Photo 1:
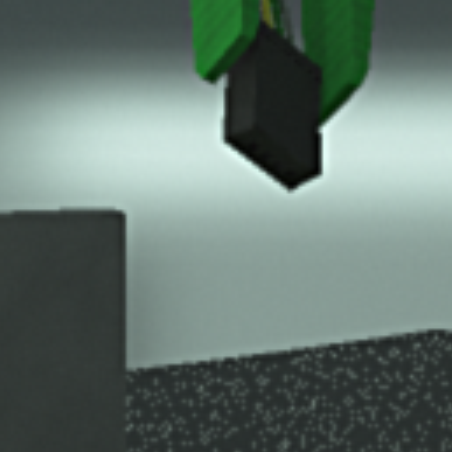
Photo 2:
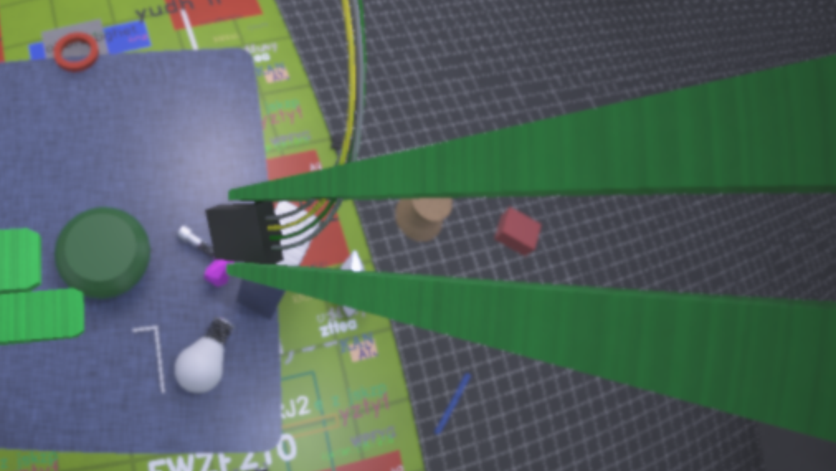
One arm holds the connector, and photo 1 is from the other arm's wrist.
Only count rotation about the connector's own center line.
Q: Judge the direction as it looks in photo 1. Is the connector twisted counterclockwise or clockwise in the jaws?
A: clockwise
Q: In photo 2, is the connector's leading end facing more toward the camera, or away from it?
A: away
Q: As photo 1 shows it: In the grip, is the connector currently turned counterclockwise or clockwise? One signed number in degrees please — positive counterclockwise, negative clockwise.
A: -17
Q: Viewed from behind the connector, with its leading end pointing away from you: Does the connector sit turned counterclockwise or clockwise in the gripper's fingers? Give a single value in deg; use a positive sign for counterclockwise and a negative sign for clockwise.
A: 17
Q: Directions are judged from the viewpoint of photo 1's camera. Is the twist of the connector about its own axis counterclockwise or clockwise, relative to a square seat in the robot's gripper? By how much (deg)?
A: 17° clockwise
